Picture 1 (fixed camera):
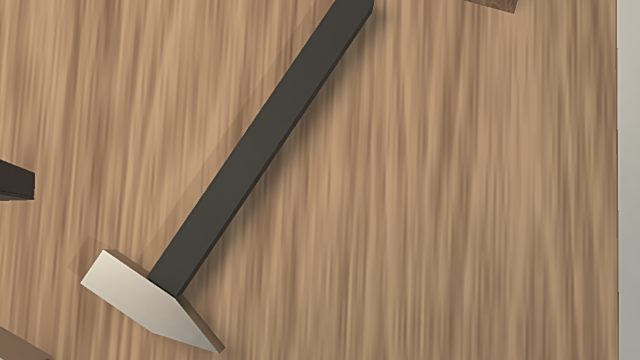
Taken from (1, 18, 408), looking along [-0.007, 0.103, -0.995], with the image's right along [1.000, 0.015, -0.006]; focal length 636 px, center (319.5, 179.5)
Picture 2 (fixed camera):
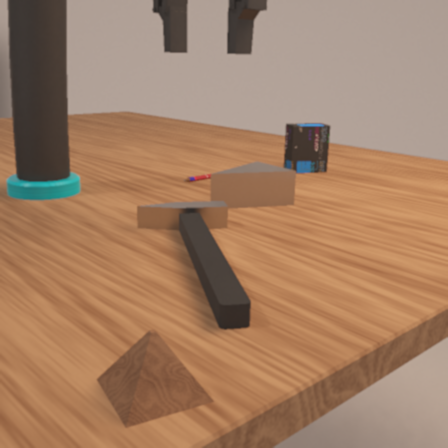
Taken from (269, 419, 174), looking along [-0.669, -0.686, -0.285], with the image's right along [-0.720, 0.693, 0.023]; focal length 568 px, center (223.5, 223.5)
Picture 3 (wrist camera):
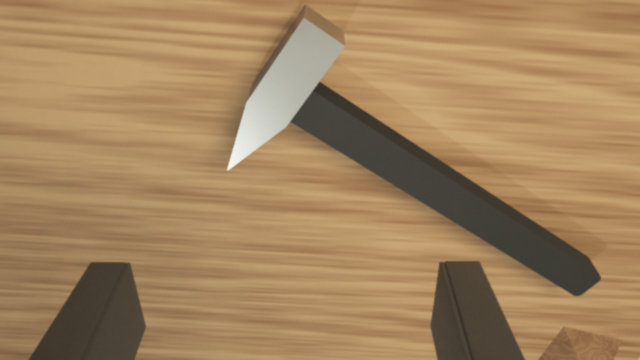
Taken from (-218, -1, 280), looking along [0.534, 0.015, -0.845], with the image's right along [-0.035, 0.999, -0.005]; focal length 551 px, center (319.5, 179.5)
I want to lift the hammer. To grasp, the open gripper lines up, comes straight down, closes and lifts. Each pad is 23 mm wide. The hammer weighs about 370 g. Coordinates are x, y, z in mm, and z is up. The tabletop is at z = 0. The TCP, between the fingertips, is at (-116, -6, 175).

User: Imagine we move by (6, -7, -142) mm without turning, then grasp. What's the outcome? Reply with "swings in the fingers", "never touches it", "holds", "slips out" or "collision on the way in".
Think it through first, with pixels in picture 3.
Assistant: Open fingertips: (209, 94) and (368, 93)
Their height above the table: 33 mm
Way in: clear.
Between the pads: nothing. They close 9 mm short of it.
Answer: never touches it

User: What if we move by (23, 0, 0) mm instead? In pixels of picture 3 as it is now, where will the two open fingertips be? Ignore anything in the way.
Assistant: (150, 354) and (422, 354)

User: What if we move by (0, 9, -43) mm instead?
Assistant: (204, 202) and (440, 202)
